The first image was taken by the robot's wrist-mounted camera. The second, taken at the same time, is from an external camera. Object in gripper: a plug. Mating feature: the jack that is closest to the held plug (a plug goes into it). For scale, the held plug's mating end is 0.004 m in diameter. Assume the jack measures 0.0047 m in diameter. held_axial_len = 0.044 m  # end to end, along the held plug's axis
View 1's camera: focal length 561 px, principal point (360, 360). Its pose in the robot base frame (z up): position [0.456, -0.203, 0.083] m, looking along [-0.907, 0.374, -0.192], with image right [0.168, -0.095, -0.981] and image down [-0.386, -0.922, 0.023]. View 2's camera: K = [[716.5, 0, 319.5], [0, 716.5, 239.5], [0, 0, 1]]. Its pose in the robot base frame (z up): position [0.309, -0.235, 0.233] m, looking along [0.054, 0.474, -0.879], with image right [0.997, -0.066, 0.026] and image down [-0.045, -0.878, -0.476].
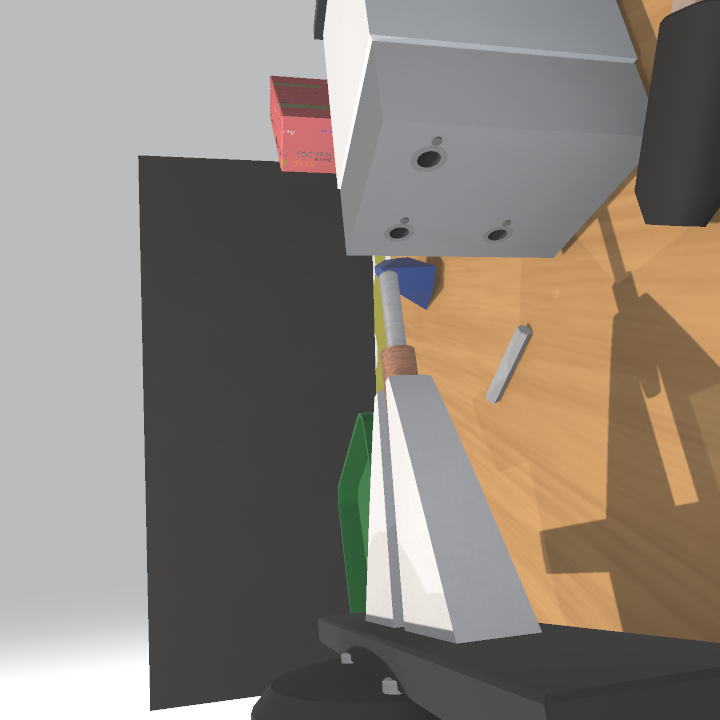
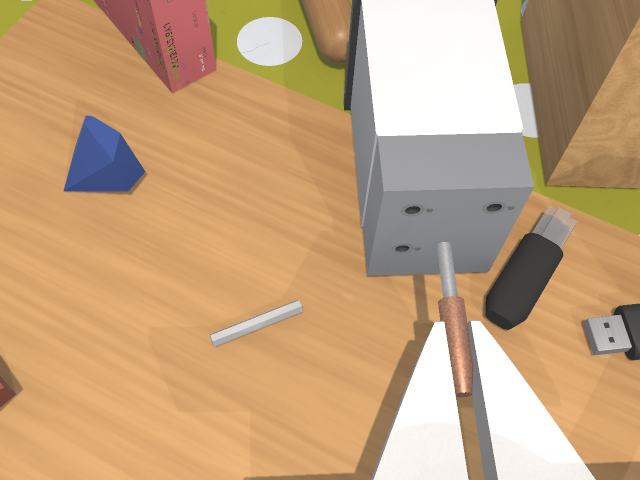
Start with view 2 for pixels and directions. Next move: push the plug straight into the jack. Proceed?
Not yet. Move the plug 7.5 mm left and 4.3 mm to the far side. Then slide it straight in.
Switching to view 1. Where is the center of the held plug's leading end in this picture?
(387, 273)
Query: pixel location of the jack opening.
(399, 232)
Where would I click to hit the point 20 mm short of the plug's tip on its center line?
(398, 360)
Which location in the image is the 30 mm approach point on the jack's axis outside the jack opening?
(415, 350)
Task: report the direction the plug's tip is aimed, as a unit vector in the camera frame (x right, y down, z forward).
[-0.09, -0.93, 0.34]
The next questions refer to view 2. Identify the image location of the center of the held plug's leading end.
(443, 243)
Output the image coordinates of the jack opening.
(412, 210)
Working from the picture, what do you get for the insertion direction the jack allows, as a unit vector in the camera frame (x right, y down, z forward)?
[-0.05, -0.88, 0.47]
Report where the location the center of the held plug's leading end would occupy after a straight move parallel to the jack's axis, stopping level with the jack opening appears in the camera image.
(436, 199)
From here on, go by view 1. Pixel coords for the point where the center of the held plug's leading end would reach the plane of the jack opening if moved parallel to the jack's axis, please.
(380, 216)
